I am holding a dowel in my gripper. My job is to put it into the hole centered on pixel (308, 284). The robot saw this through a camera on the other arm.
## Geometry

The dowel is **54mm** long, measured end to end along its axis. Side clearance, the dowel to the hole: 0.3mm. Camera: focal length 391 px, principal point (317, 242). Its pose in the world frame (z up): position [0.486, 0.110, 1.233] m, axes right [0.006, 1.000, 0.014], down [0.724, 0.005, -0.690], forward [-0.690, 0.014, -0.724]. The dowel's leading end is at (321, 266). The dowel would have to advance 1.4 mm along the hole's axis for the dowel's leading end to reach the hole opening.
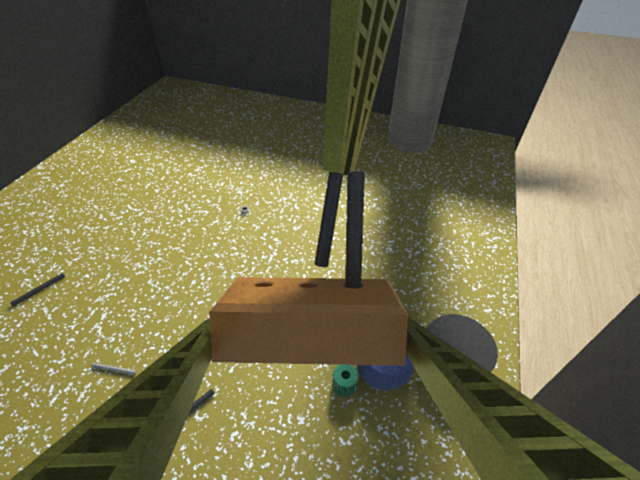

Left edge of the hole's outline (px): (299, 284)
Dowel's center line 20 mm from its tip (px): (329, 214)
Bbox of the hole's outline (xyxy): [299, 281, 317, 287]
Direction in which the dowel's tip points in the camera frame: [-0.16, 0.98, 0.11]
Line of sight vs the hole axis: 73 degrees
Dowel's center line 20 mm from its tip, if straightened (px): (321, 214)
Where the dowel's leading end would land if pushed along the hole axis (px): (321, 269)
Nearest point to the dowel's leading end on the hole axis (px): (308, 280)

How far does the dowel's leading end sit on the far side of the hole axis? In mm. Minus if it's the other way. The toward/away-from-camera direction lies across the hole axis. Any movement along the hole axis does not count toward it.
+19.3

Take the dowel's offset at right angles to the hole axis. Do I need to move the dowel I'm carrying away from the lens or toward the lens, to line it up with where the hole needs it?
I need to move it toward the lens.

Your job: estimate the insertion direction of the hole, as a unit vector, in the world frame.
[0.57, 0.00, -0.82]

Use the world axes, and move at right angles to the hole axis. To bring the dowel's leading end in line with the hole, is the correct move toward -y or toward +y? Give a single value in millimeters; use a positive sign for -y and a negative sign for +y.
+4.8

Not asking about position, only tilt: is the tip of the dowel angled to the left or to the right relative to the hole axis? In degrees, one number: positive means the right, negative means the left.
-9

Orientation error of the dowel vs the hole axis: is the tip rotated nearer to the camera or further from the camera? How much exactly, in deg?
Nearer, 5 degrees

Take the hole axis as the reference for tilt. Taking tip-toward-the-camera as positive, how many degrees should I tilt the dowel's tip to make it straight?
-5 degrees
